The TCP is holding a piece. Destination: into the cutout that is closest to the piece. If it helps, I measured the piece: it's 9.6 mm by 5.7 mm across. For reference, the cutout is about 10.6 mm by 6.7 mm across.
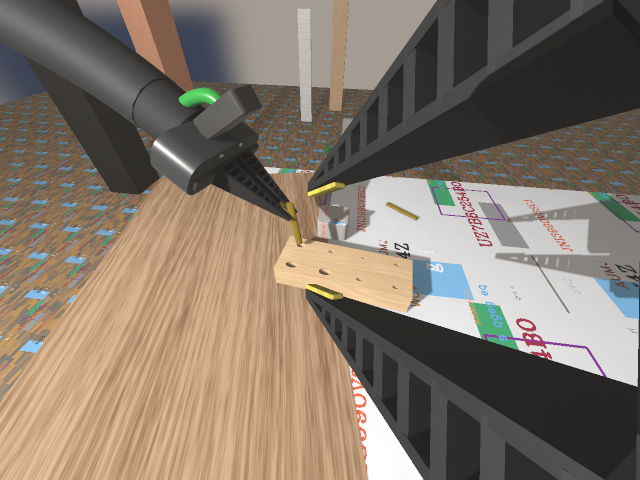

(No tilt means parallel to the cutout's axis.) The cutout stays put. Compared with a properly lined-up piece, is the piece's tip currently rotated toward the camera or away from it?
The tip is rotated 7° toward the camera.
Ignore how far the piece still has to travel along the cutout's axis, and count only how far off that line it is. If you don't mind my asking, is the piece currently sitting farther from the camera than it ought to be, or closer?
closer
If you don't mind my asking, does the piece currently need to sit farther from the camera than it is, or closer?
farther
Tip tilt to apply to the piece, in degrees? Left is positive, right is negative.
+8°
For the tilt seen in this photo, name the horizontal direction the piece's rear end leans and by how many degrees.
Left, 8°
